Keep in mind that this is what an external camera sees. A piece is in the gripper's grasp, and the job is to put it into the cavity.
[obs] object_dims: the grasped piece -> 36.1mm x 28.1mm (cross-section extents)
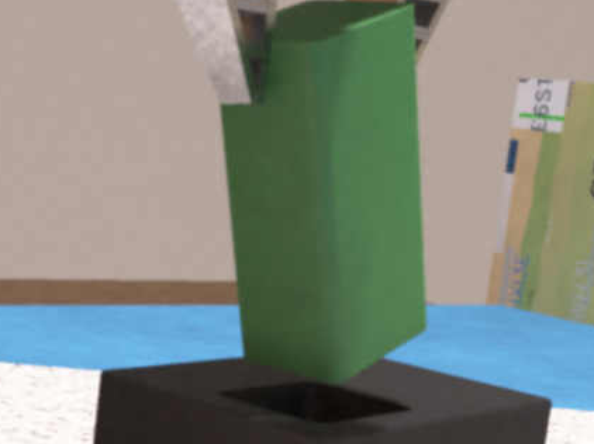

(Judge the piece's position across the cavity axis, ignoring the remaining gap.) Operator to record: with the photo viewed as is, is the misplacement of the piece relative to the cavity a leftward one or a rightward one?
Rightward
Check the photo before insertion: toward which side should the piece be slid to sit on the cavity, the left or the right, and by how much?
The left, 2.7 mm
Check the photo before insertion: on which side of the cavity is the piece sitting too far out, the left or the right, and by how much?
The right, 2.7 mm
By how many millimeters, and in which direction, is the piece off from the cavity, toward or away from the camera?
6.8 mm away from the camera
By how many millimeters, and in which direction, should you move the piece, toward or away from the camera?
6.8 mm toward the camera
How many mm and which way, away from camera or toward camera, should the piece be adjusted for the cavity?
6.8 mm toward the camera.
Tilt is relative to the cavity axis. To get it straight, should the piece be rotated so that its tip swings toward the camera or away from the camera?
Toward the camera
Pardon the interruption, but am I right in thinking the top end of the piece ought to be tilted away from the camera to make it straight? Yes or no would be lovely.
Yes
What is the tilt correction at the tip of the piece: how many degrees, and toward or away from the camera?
15° toward the camera
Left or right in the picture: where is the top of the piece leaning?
Left
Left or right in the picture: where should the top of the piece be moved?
Right
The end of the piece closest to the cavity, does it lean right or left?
It leans right.
